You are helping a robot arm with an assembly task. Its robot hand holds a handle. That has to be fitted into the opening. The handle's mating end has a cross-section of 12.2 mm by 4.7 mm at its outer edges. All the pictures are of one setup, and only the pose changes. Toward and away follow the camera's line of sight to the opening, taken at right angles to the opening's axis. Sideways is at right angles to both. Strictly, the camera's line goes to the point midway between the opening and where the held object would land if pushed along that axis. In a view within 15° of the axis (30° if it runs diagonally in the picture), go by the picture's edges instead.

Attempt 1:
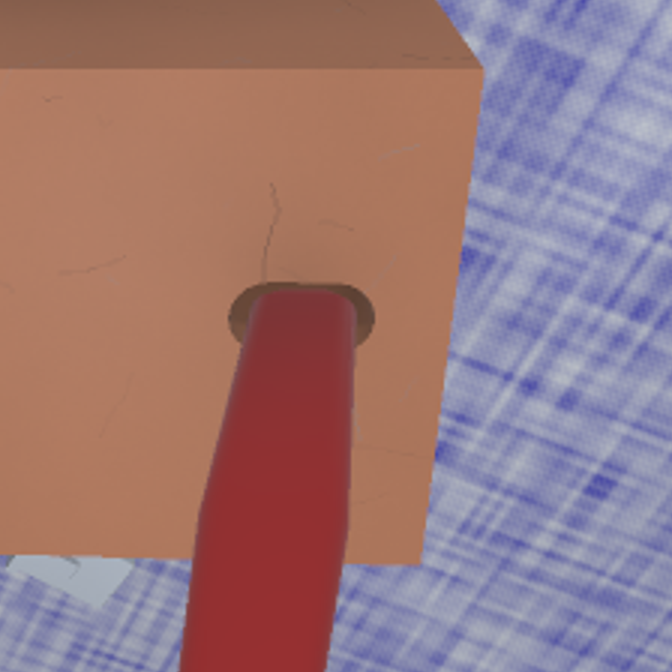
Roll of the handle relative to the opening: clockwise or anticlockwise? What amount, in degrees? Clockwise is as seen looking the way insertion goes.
3 degrees anticlockwise
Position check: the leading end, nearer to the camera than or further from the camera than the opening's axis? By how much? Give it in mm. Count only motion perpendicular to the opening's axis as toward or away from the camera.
3.2 mm nearer
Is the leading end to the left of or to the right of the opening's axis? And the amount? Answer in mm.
0.8 mm right
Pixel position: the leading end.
x=305, y=300
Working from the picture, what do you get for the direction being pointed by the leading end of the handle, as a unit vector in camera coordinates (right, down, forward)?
[0.22, -0.31, 0.93]
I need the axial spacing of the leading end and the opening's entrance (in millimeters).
1.0

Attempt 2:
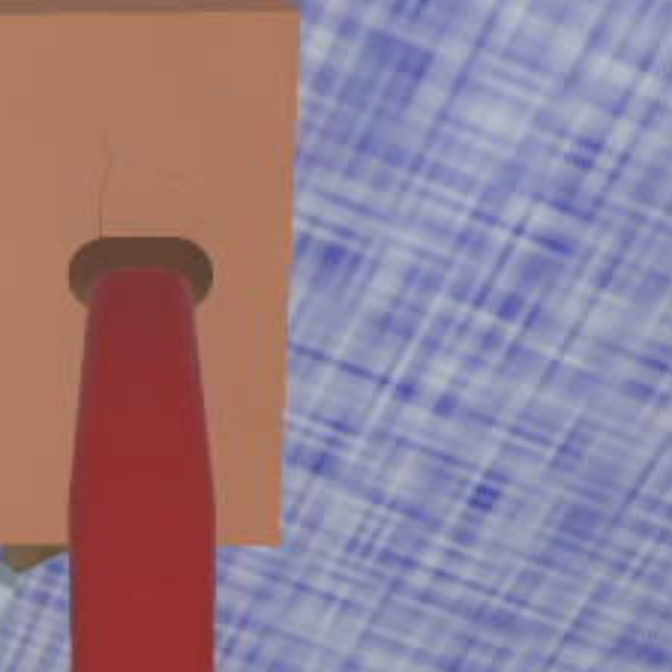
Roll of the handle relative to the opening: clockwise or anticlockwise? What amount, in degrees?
0 degrees
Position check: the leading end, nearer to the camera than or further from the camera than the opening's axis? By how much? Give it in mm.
0.0 mm
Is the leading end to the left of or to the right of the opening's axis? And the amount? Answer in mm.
0.0 mm
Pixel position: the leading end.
x=140, y=278
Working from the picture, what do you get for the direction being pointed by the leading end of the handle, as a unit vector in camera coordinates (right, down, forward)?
[0.03, -0.34, 0.94]
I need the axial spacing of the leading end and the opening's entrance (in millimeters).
0.7

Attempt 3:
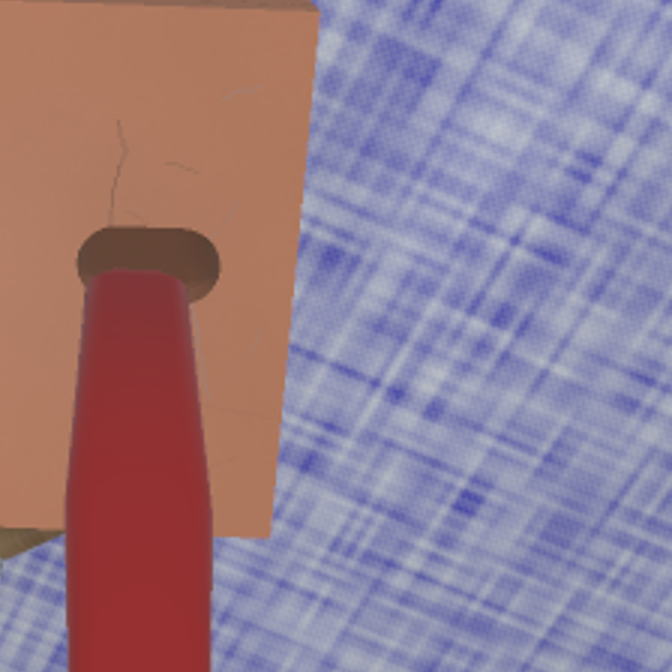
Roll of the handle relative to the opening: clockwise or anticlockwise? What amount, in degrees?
0 degrees
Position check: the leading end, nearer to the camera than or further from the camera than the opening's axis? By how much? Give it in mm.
0.8 mm further
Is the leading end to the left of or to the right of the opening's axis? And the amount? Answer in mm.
1.5 mm left
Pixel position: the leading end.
x=136, y=280
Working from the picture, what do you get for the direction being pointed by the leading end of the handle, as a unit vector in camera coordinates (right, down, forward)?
[0.03, -0.33, 0.94]
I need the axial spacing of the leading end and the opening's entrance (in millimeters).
2.6

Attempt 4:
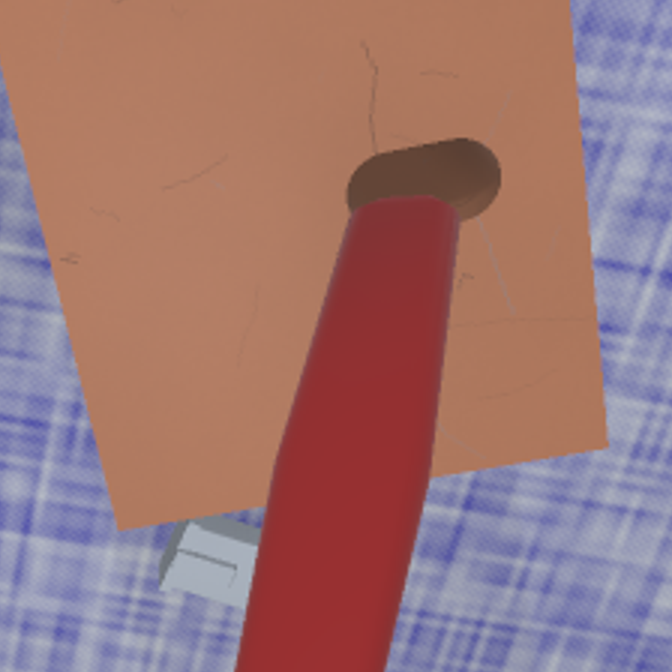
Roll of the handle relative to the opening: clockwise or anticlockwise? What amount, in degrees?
1 degree clockwise
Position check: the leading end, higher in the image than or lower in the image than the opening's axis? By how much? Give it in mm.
1.7 mm lower
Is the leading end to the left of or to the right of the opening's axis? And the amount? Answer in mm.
2.3 mm left
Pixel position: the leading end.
x=406, y=207
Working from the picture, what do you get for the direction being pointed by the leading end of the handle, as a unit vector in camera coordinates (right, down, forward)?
[0.31, -0.43, 0.85]
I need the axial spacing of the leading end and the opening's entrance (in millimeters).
2.2

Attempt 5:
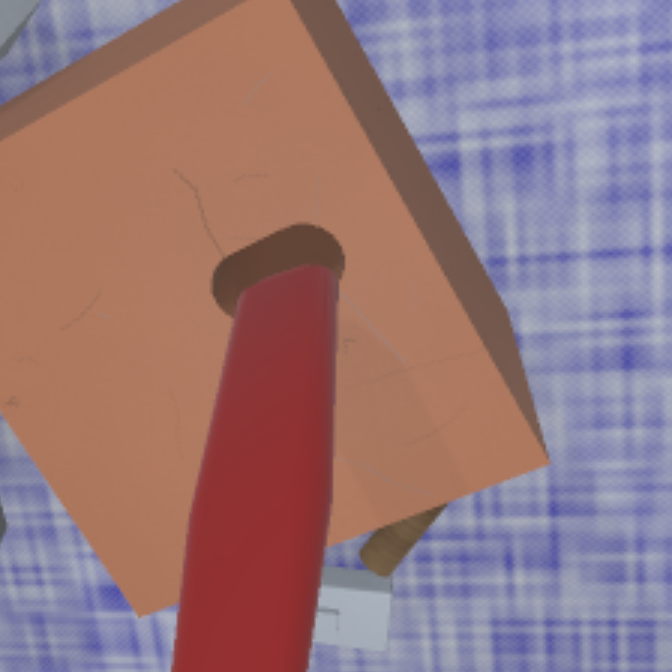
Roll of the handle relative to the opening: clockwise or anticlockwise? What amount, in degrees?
7 degrees clockwise
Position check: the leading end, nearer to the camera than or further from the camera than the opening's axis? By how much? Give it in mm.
2.5 mm nearer
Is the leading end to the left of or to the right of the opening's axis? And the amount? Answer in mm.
1.6 mm right
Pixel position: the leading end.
x=289, y=281
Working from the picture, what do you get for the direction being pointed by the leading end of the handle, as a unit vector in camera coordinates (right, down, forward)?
[0.20, -0.33, 0.92]
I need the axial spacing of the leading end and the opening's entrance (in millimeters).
7.3

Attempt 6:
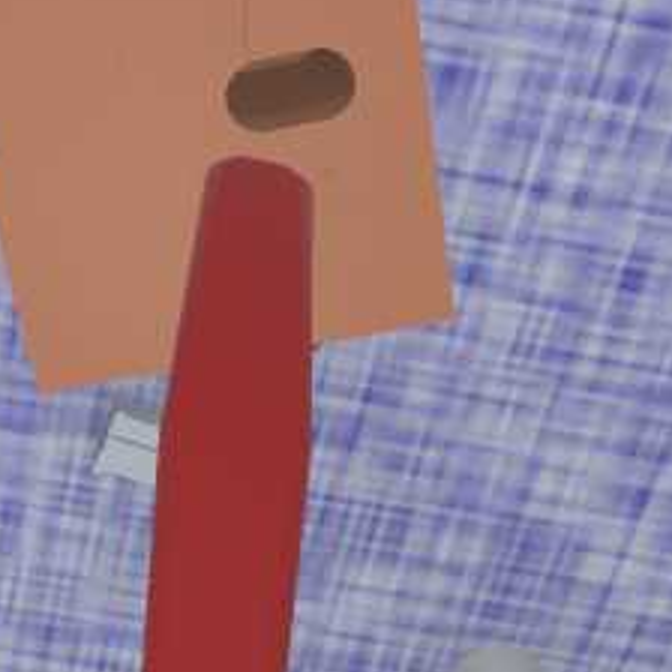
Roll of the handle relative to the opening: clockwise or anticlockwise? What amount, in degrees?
22 degrees clockwise
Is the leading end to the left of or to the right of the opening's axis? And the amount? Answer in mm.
7.1 mm left
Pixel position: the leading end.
x=260, y=170
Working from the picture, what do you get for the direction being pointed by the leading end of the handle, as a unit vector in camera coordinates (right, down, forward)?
[0.16, -0.48, 0.86]
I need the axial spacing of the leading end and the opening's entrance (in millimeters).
26.8

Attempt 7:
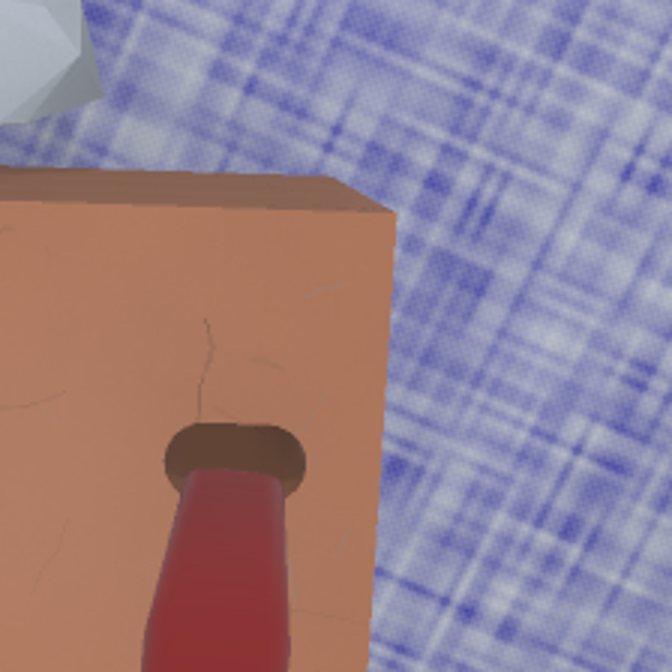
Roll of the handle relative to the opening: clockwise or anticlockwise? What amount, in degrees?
1 degree clockwise
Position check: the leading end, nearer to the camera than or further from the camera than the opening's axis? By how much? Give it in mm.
2.1 mm further
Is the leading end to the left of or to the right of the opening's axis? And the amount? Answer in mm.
0.7 mm left
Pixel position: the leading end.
x=234, y=481
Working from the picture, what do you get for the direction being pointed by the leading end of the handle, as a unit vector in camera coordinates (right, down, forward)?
[0.14, -0.05, 0.99]
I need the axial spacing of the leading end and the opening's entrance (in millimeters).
0.6

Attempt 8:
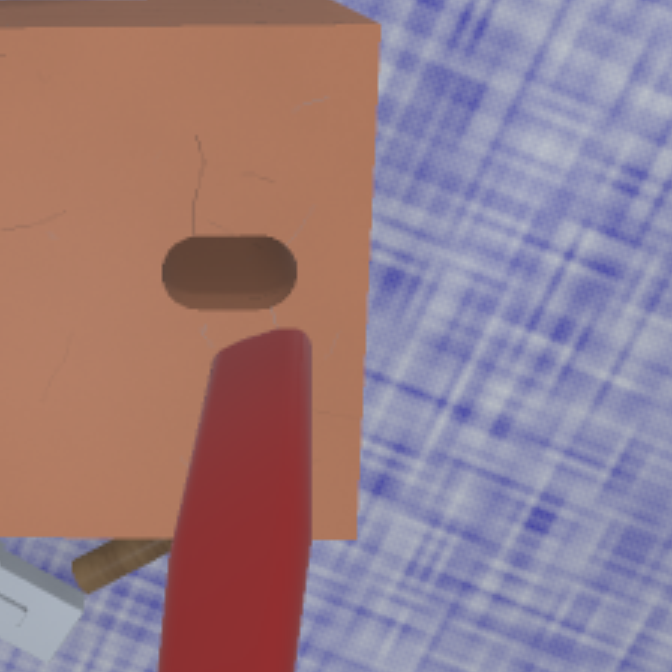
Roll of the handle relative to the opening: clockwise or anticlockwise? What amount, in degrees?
22 degrees anticlockwise
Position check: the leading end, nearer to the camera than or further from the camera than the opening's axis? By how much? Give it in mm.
6.1 mm further
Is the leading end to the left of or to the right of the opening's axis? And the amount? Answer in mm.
1.9 mm right
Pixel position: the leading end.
x=262, y=344
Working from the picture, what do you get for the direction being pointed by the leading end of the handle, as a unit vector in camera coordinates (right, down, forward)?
[0.17, -0.25, 0.95]
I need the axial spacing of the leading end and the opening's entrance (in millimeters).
11.5
